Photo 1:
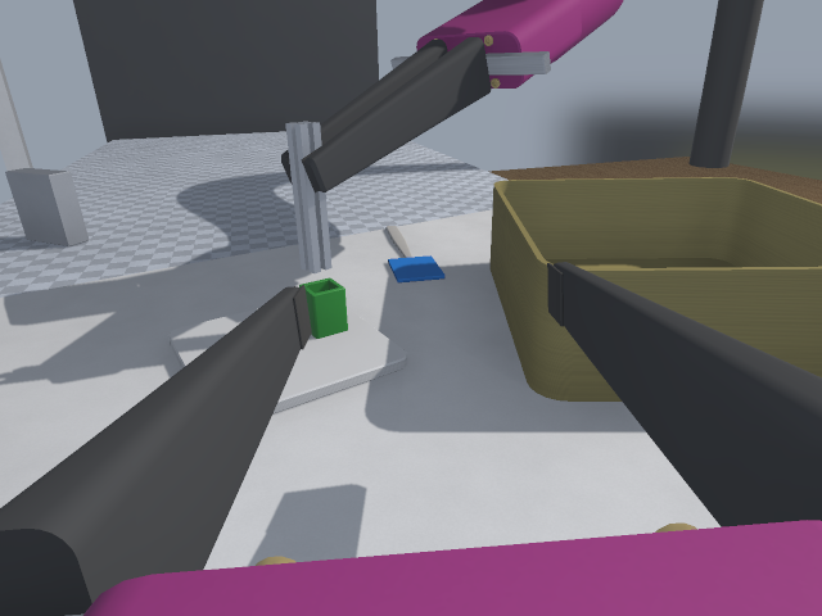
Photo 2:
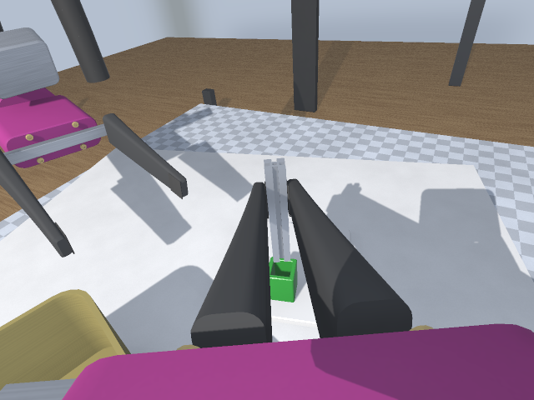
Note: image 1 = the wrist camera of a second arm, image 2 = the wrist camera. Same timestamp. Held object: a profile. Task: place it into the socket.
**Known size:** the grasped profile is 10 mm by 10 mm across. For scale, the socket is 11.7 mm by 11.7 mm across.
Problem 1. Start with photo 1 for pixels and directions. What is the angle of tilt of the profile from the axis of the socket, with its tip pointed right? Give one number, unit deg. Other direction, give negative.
0.0
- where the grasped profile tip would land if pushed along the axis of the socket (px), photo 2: (282, 265)
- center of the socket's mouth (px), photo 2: (281, 267)
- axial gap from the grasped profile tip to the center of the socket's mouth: 9 mm
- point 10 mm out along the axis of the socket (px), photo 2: (280, 256)
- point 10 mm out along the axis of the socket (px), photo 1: (319, 266)
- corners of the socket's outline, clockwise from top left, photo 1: (305, 285), (327, 279), (338, 287), (315, 292)
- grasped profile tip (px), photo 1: (316, 268)
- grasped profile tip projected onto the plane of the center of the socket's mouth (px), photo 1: (318, 286)
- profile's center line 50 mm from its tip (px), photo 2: (276, 187)
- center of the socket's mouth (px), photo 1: (321, 286)
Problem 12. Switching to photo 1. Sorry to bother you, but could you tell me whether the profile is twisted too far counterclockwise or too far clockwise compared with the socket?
Counterclockwise
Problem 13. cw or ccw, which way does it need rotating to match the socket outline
cw
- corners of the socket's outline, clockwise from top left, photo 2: (274, 259), (292, 261), (289, 276), (270, 274)
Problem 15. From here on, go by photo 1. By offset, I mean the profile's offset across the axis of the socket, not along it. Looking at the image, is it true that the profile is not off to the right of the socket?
Yes
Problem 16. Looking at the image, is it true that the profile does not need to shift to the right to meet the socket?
No
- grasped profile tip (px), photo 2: (281, 255)
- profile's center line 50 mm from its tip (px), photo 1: (305, 157)
